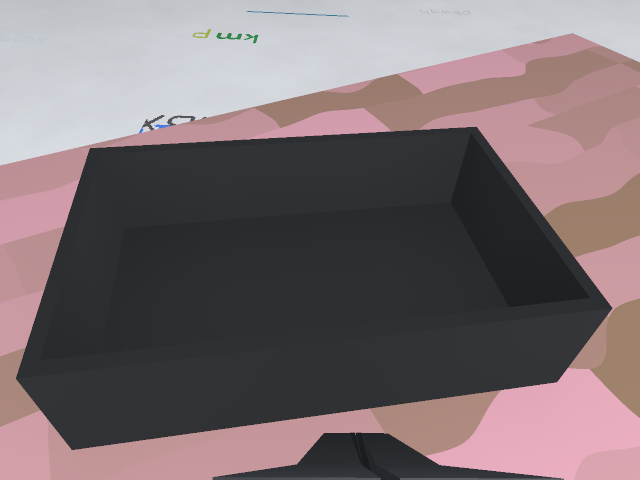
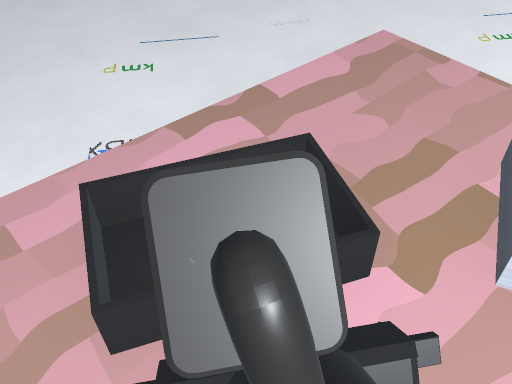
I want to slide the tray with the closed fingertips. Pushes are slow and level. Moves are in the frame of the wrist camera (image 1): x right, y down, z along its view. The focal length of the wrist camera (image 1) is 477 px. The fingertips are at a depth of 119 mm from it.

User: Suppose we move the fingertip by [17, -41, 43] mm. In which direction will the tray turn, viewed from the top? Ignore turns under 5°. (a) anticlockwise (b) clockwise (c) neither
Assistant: a

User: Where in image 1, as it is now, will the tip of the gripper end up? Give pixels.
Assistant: [393, 283]
